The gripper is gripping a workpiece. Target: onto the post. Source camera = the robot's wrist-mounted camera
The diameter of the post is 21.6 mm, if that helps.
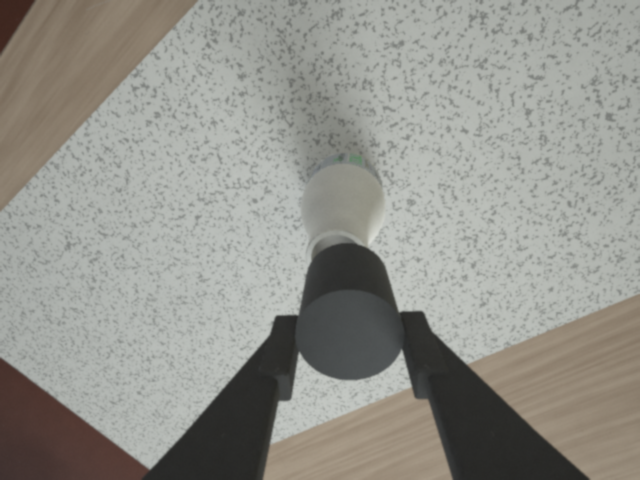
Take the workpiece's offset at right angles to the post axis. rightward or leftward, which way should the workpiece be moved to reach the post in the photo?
leftward

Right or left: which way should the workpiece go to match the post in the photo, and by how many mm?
Left, 4 mm

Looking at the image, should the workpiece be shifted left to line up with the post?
Yes

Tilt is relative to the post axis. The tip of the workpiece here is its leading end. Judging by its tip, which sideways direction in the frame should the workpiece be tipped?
Right

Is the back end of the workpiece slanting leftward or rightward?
It slants rightward.

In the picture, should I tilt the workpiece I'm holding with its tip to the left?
No

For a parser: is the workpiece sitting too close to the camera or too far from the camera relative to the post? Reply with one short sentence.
It is too far from the camera.

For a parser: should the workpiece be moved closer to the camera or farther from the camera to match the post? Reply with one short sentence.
It should be moved closer to the camera.

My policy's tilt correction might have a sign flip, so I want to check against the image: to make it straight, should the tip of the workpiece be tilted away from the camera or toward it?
The tip should be tilted toward the camera.

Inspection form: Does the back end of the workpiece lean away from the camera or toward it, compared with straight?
The back end leans 5° toward the camera.

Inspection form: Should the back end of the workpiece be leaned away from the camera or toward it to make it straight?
The back end should be leaned 5° away from the camera.
